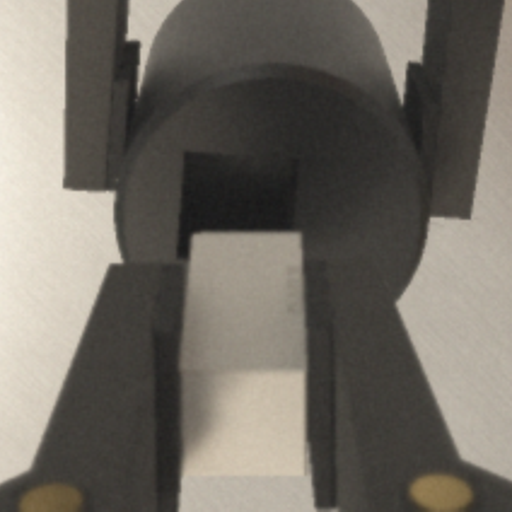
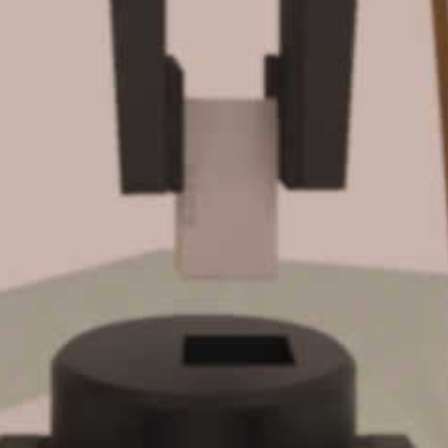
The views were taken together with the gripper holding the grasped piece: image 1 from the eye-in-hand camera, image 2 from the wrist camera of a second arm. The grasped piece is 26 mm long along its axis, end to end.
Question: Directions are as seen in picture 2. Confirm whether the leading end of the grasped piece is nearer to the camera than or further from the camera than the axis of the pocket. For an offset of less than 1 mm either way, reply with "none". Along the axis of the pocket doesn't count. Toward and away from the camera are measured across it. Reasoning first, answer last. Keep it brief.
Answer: Picture 2: leading end at (223, 274), pocket at (237, 349)
Picture 1: leading end at (247, 278), pocket at (237, 209)
Let g be the gap along the axis, d the offset away from picture 2's camera, and s the offset to the right in picture 2
s ≈ -2.0 mm
In picture 2 it looks 11.1 mm out along the axis: 0.96 g + 0.27 d = 11.1
In picture 1 it looks 8.7 mm out along the axis: 0.44 g + 0.89 d - 0.08 s = 8.7
Solving: g = 10.3 mm, d = 4.5 mm
So: further
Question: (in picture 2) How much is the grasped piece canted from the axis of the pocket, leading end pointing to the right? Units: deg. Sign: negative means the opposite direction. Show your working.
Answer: Leading end at (223, 274)
20 mm back along its center line: (224, 143)
If it were straight, that would be at (223, 143)
The difference has a component of 0.5 px to the right
At about 6.46 px/mm, that's 0.5 / 6.46 = 0.1 mm
Its back end leans asin(0.1 / 20) = 0° that way
So: 0
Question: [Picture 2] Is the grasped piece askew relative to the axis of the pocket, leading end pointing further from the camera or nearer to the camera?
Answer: nearer
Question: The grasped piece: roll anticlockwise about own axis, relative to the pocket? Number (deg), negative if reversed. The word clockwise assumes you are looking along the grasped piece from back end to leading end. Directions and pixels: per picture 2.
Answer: 6
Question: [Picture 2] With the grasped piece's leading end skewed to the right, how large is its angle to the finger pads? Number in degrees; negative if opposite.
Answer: -2
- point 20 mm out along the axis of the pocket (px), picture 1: (235, 284)
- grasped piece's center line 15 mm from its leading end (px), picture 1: (245, 355)
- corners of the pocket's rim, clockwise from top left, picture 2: (183, 335), (287, 335), (297, 366), (181, 366)
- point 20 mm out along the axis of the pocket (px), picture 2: (237, 214)
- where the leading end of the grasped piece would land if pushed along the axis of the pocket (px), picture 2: (223, 341)
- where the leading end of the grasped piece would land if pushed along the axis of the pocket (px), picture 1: (247, 241)
